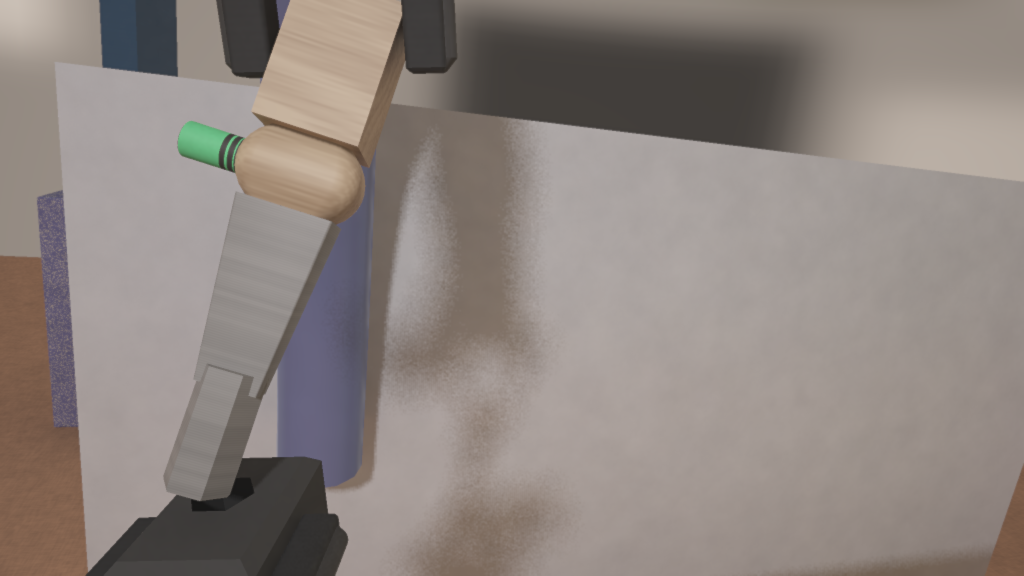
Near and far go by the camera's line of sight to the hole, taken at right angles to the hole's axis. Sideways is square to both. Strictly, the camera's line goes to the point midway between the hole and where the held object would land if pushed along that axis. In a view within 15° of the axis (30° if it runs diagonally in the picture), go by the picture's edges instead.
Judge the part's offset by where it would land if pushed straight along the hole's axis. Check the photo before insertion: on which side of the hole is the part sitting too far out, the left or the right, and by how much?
The left, 3.6 mm
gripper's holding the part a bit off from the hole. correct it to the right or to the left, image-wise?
to the right
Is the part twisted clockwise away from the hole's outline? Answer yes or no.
No
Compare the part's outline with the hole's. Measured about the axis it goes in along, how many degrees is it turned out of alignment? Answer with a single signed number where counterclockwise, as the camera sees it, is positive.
+3 degrees
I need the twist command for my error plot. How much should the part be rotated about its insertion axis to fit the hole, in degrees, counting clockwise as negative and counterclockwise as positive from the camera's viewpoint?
-3°
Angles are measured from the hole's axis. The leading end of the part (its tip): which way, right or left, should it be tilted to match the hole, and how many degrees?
Right, 26°
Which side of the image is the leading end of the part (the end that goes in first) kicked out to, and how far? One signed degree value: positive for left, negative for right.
26°
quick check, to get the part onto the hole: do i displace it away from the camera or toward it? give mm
away from the camera, 5.3 mm
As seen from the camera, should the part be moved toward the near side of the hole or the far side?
far
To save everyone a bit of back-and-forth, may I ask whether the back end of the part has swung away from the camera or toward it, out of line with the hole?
Away
